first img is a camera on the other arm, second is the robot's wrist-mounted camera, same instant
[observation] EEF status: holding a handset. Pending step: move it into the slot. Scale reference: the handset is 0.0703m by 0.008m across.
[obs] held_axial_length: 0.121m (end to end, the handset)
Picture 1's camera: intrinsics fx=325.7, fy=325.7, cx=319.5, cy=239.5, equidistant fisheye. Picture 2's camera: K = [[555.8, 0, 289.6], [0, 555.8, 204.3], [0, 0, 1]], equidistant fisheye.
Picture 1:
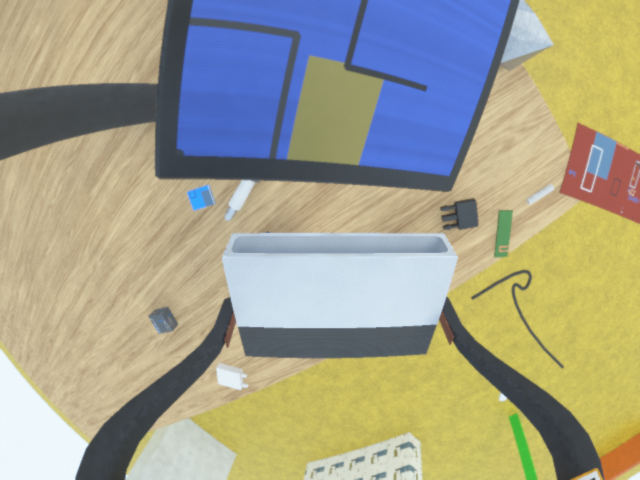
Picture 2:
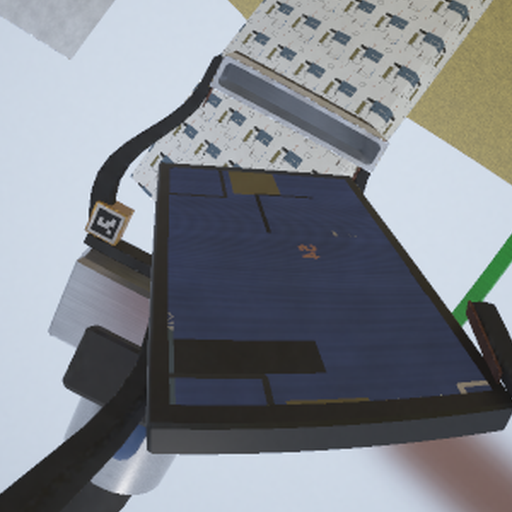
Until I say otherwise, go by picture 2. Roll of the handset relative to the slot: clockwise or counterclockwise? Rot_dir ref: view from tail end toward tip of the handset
Counterclockwise

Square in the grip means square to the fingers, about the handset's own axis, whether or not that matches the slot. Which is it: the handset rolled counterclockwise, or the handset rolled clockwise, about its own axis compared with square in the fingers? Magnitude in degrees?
Clockwise, 10.1°

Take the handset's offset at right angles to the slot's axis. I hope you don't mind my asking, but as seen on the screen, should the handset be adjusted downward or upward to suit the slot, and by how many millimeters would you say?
Upward, 18 mm

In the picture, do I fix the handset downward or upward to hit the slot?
Fix it upward in the picture.

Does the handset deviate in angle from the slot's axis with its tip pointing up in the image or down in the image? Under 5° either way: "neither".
Up

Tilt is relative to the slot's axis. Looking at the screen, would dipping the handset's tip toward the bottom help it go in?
Yes

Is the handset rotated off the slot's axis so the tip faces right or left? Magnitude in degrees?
Left, 10.5°

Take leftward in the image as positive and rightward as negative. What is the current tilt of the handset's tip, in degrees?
10.5°

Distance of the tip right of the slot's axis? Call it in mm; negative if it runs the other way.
-17

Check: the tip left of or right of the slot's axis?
Left
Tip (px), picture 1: (326, 176)
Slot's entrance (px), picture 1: (341, 244)
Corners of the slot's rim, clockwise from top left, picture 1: (236, 236), (440, 236), (450, 252), (229, 253)
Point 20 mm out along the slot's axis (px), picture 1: (343, 188)
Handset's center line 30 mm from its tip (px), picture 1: (363, 38)
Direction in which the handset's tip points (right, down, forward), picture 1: [-0.22, 0.81, 0.55]
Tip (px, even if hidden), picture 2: (256, 178)
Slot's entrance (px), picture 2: (300, 114)
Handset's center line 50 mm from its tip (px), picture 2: (280, 245)
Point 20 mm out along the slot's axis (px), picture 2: (301, 121)
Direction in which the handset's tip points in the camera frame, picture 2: [-0.19, -0.42, 0.89]
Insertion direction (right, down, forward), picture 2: [-0.01, -0.30, 0.95]
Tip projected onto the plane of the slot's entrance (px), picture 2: (260, 158)
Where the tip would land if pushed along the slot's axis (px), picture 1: (325, 293)

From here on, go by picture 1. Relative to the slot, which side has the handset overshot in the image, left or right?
Left
